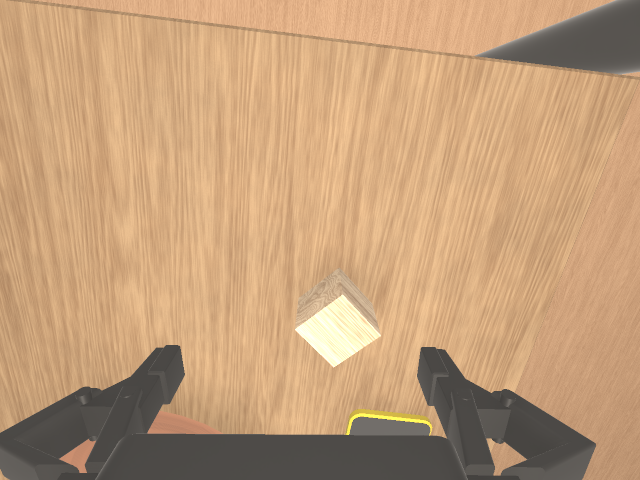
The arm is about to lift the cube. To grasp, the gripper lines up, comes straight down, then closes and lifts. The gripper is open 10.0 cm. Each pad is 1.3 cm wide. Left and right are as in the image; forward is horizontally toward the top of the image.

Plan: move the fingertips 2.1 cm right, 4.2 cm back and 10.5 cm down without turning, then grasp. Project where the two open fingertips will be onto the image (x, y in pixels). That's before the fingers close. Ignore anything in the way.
[271, 311] and [402, 312]

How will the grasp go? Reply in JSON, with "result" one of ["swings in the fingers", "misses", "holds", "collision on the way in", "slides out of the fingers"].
{"result": "holds"}

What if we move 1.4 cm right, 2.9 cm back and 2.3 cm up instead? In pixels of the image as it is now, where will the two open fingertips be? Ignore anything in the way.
[206, 461] and [462, 463]

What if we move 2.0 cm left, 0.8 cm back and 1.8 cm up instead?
[115, 410] and [377, 412]
